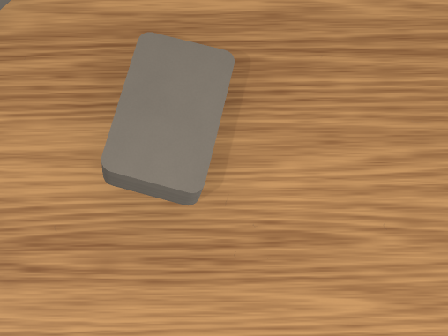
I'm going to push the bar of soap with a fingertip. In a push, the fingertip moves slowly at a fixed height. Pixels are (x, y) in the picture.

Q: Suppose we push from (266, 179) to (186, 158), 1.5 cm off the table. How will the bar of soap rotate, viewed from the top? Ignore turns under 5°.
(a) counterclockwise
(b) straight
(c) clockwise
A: c
